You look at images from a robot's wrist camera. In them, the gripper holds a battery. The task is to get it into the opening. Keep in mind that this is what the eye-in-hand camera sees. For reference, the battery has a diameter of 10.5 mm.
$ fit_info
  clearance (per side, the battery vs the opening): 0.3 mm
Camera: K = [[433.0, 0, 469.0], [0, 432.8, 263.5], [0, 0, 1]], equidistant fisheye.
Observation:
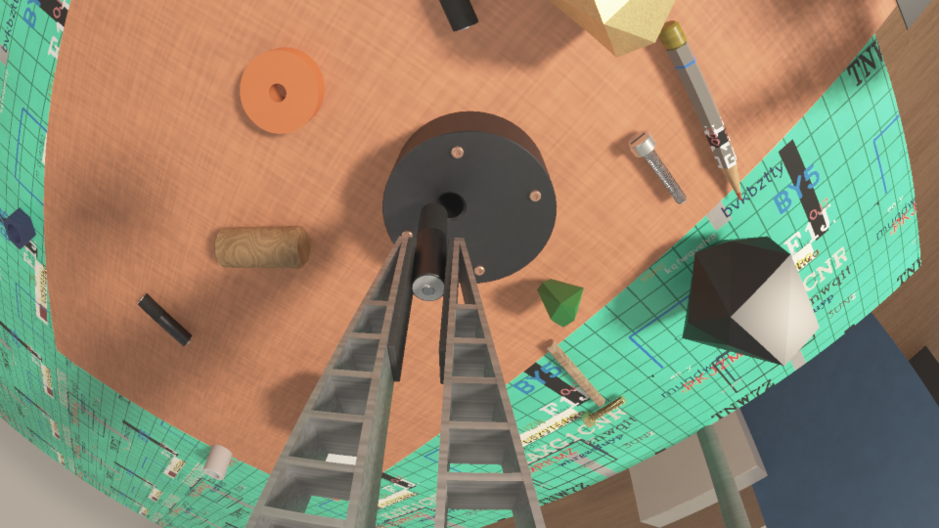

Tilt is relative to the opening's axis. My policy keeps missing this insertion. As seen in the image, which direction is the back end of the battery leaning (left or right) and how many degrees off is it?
Right, 3 degrees

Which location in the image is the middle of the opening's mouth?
[449, 207]

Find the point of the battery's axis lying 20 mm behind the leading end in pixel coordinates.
[431, 243]

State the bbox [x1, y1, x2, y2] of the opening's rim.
[435, 194, 463, 219]

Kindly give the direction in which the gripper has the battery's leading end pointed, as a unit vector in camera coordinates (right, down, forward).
[-0.03, -0.58, 0.81]

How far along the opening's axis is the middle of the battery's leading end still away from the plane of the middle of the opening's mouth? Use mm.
6.7 mm

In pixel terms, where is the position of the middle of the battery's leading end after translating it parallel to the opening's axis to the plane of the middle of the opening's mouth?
[435, 206]

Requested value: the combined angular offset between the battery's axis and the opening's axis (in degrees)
3
